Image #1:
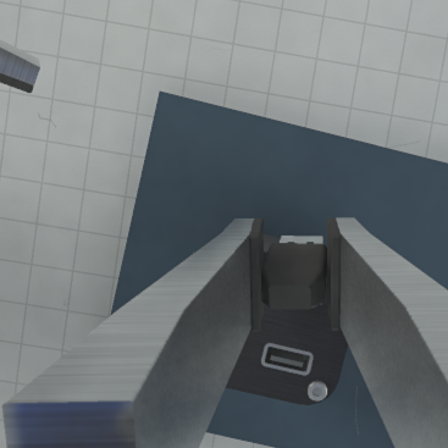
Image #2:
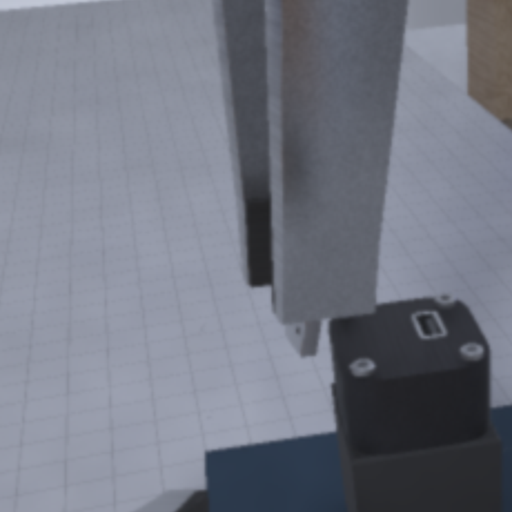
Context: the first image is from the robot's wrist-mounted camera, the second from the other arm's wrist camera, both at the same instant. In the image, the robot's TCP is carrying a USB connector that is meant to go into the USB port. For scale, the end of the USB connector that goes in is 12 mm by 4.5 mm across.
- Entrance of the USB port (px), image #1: (287, 359)
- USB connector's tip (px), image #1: (302, 243)
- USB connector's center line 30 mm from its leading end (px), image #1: (292, 288)
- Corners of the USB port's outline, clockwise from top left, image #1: (268, 346), (310, 355), (306, 372), (264, 362)
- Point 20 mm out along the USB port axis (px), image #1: (284, 381)
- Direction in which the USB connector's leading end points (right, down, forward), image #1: [0.04, -0.35, 0.94]
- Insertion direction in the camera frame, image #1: [-0.03, -0.10, 0.99]
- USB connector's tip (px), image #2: (299, 345)
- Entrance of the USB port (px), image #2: (428, 324)
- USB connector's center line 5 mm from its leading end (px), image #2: (302, 327)
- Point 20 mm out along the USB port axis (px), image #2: (425, 251)
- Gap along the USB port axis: 1.1 mm
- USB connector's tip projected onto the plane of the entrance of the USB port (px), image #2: (300, 349)
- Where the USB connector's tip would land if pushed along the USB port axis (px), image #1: (302, 242)
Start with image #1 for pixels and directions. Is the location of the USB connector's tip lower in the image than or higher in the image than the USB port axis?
Higher
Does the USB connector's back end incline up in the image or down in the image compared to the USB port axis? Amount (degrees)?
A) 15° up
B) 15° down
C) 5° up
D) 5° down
B
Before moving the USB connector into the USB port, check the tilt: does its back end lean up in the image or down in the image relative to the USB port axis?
Down
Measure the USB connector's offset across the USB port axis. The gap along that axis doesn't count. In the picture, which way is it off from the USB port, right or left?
right
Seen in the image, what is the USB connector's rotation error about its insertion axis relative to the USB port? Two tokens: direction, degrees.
anticlockwise 14
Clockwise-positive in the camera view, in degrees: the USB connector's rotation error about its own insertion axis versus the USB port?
-14°
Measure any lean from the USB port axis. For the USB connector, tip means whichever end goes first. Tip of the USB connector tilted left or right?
Right
